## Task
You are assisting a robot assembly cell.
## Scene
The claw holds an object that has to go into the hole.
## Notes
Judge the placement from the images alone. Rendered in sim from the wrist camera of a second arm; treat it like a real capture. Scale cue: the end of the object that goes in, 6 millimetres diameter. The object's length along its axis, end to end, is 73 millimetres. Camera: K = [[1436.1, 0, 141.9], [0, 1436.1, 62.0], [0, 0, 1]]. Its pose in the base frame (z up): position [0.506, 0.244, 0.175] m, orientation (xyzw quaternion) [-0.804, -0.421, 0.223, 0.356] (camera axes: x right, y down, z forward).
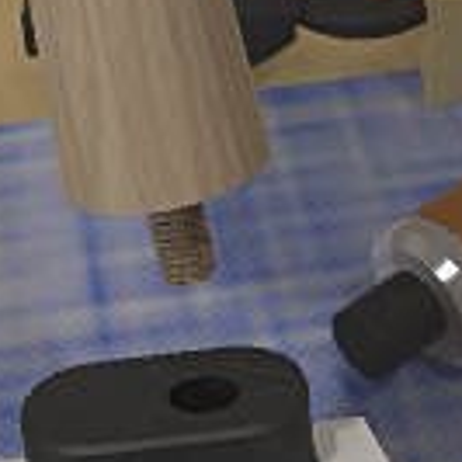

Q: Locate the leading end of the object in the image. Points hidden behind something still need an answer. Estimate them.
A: (189, 274)
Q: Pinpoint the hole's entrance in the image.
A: (203, 391)
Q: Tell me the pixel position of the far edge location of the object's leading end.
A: (188, 261)
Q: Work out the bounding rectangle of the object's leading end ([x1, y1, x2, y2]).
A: [162, 260, 217, 288]
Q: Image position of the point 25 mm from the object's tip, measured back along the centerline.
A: (139, 47)
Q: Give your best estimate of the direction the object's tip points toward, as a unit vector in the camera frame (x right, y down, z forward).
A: [0.21, 0.93, 0.31]
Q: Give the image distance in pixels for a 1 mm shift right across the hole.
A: 9.7
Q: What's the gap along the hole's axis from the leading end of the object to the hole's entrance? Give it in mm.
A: 12.3 mm
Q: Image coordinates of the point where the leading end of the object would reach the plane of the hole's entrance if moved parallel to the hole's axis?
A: (201, 379)
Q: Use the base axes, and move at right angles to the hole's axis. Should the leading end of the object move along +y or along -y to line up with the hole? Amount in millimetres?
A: -y, 1.1 mm
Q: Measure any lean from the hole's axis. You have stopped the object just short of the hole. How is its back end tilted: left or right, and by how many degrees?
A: Left, 6°
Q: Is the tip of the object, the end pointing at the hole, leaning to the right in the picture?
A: Yes
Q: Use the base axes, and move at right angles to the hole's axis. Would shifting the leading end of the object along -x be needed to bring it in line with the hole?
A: No
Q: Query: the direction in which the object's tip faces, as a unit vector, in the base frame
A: [0.39, -0.07, -0.92]
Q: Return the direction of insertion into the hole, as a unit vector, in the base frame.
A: [0.35, -0.16, -0.92]
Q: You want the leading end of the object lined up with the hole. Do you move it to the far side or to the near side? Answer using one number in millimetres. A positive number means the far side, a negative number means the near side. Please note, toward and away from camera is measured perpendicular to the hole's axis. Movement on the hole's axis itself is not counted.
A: -2.5
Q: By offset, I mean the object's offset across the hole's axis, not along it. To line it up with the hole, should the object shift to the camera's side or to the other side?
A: the camera's side
